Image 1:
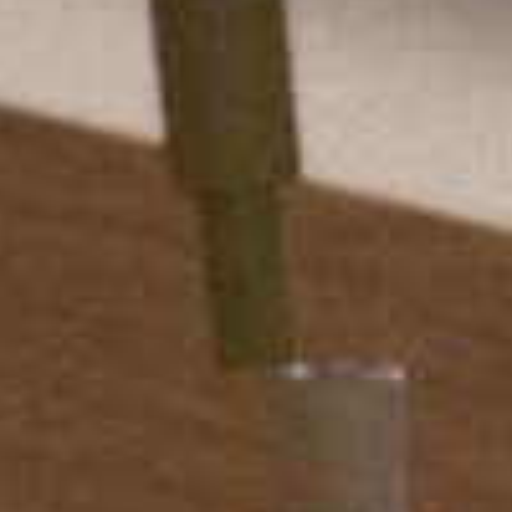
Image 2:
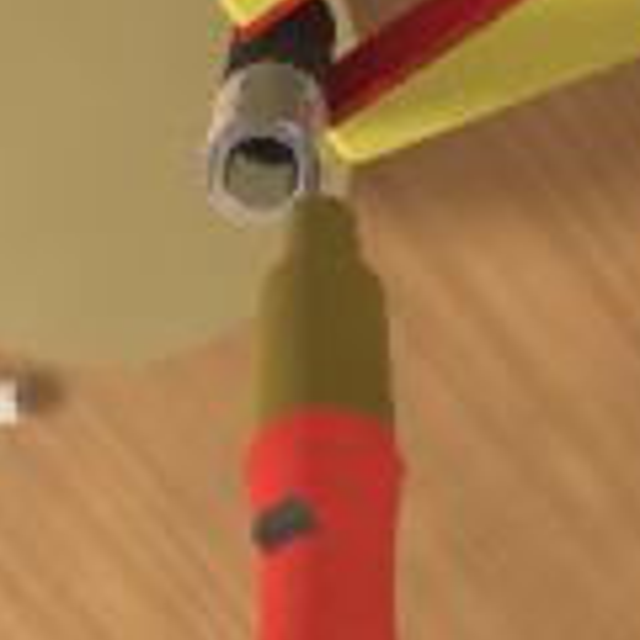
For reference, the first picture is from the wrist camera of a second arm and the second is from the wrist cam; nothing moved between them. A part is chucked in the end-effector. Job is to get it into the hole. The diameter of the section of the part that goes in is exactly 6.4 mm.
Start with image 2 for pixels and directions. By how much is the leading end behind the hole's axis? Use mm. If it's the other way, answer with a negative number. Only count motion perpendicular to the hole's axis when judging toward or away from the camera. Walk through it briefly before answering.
Image 2: leading end at (320, 226), hole at (261, 174)
Image 1: leading end at (255, 368), hole at (339, 370)
Let g be the gap along the axis, d the offset away from image 2's camera, and s the offset to the right in image 2
s ≈ 5.5 mm
In image 2 it looks 3.5 mm out along the axis: 0.36 g + 0.93 d - 0.04 s = 3.5
In image 1 it looks 0.3 mm out along the axis: 0.99 g + 0.07 d - 0.08 s = 0.3
Solving: g = 0.5 mm, d = 3.8 mm
So: 3.8
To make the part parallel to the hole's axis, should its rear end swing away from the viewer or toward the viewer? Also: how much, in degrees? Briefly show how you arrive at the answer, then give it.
Leading end at (320, 226)
50 mm back along its center line: (326, 573)
If it were straight, that would be at (293, 520)
The difference has a component of 50.4 px away from the viewer
At about 13.0 px/mm, that's 50.4 / 13.0 = 3.9 mm
Its rear end leans asin(3.9 / 50) = 4° that way, so its leading end points toward the viewer
So: 4° toward
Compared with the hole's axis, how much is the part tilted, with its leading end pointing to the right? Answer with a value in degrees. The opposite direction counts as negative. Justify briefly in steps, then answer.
Leading end at (320, 226)
50 mm back along its center line: (326, 573)
If it were straight, that would be at (293, 520)
The difference has a component of 40.0 px to the right
At about 15.31 px/mm, that's 40.0 / 15.31 = 2.6 mm
Its rear end leans asin(2.6 / 50) = 3° that way, so its leading end points to the left
So: -3
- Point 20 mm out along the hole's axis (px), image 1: (338, 108)
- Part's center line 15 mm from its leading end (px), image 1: (235, 172)
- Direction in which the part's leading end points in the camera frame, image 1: [0.10, 0.97, 0.23]
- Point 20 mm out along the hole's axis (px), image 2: (246, 269)
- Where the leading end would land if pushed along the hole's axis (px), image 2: (320, 224)
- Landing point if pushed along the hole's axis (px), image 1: (255, 373)
